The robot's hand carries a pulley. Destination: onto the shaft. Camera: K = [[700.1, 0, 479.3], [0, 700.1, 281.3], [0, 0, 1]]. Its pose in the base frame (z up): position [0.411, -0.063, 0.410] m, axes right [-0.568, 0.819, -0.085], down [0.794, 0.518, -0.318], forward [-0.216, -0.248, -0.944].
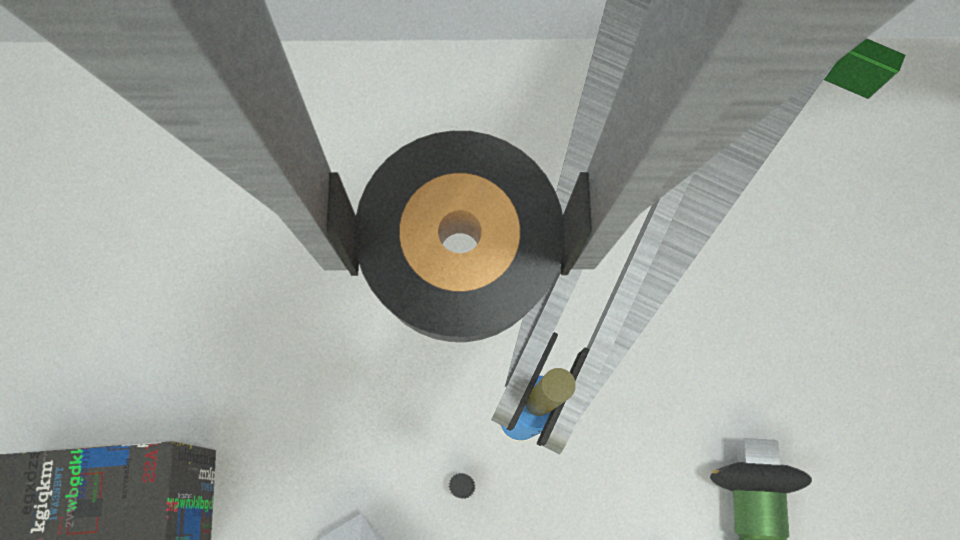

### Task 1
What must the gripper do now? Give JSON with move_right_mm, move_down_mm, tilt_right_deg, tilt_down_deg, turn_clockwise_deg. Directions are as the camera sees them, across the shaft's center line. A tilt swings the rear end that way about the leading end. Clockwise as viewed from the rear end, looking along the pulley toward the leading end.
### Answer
{"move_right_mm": 18.5, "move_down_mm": 25.0, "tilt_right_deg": 0, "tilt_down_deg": -7, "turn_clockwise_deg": 0}
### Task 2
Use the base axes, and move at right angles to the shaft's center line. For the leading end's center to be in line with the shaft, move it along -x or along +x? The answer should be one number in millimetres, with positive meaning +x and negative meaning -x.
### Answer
10.1
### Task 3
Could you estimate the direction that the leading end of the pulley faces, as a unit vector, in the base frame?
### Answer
[-0.09, -0.20, -0.98]
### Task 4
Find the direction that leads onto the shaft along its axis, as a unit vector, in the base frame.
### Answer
[0.01, -0.13, -0.99]
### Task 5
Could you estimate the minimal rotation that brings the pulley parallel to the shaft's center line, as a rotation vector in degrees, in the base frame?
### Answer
[4, -6, 1]
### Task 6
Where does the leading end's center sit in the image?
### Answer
(460, 251)
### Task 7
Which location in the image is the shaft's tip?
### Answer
(558, 384)
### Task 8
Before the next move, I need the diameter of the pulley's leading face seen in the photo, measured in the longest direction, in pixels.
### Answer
181
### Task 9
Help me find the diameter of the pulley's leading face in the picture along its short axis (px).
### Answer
177
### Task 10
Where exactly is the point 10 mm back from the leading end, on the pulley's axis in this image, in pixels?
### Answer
(459, 241)
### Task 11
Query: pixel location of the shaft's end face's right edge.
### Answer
(575, 384)
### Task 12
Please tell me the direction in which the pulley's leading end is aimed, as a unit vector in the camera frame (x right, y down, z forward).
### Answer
[-0.03, 0.14, 0.99]
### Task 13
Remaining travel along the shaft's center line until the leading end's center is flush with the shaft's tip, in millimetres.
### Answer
Can't tell exactly when looking along the axis: probably 0 to 5 mm. A look from the side would help.
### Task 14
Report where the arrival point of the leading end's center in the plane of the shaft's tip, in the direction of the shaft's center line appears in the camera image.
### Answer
(460, 255)
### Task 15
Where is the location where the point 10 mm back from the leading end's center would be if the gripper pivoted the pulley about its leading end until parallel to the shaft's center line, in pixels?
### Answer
(459, 234)
